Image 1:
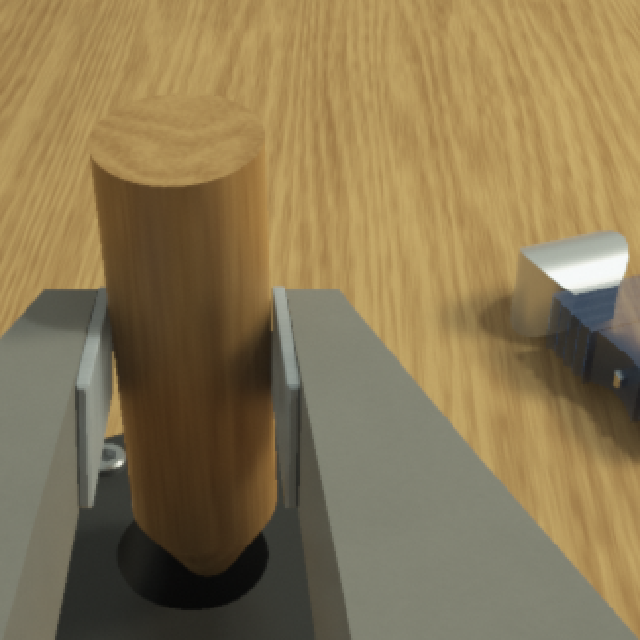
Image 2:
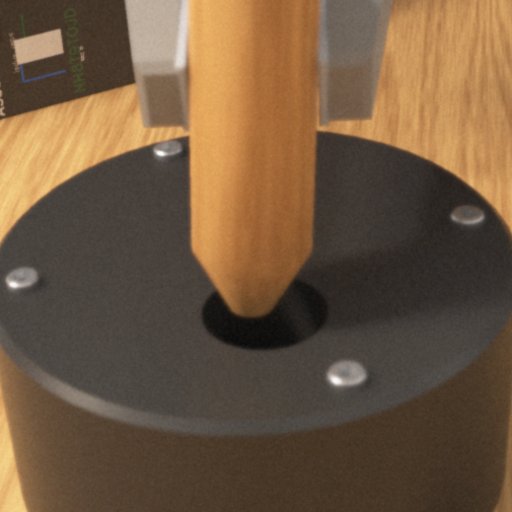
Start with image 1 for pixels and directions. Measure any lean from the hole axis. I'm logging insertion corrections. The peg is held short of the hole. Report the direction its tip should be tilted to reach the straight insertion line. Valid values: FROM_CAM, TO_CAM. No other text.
TO_CAM

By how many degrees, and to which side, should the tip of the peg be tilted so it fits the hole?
3° to the left

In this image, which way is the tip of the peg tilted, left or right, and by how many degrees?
Right, 3 degrees

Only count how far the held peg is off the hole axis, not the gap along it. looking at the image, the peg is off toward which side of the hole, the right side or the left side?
the right side

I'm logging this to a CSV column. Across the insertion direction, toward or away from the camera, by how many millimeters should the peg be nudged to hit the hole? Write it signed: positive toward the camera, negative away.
-1.2
